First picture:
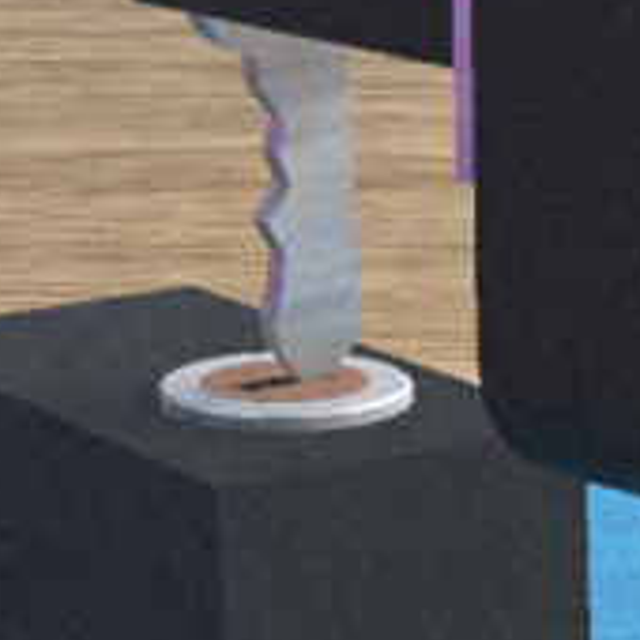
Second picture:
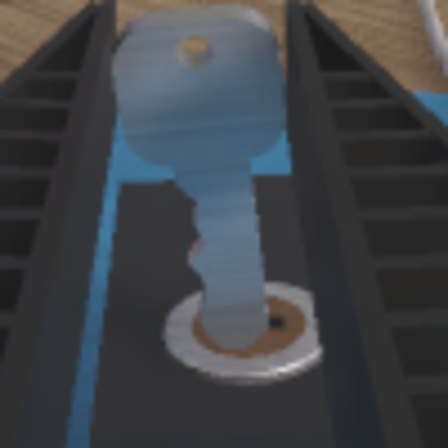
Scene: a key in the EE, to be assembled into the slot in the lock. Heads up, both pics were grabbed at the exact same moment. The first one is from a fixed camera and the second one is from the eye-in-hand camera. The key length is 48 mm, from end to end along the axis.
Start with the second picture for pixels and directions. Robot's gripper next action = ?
Swing the key's top 3 degrees right and 4 degrees away from the camera, pivoting on its tip. Move the key 2 mm right and 7 mm away from the camera. Then guide it straight in.
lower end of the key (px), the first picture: (308, 376)
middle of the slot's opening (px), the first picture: (284, 381)
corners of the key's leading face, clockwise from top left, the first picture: (286, 375), (313, 368), (330, 377), (303, 383)
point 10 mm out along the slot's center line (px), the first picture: (280, 269)
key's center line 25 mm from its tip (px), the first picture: (295, 94)
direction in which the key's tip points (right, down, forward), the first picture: [0.07, 0.98, 0.20]
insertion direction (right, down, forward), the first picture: [0.05, 0.99, 0.12]
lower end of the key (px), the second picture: (235, 343)
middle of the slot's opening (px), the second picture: (248, 324)
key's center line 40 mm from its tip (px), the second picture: (198, 75)
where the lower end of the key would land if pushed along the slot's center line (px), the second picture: (236, 356)
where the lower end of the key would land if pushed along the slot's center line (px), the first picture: (309, 400)
